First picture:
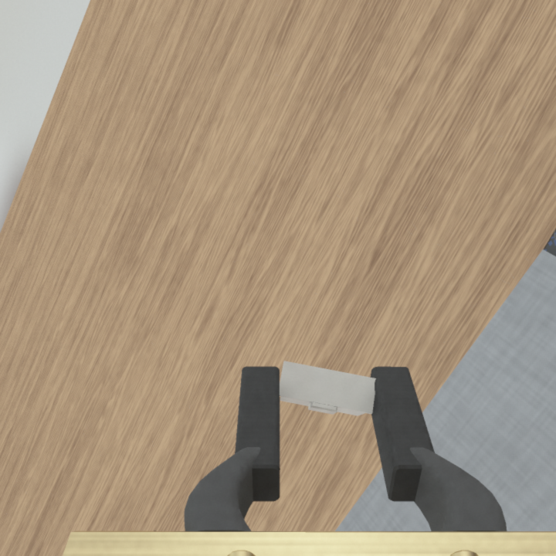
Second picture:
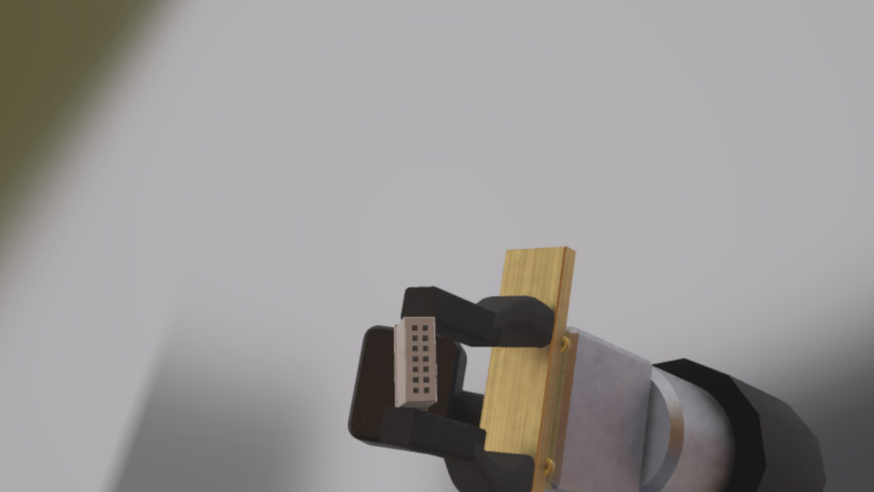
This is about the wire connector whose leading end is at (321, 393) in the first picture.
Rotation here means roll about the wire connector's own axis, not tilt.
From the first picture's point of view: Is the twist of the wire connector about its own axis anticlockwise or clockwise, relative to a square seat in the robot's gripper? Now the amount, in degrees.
10.8° clockwise
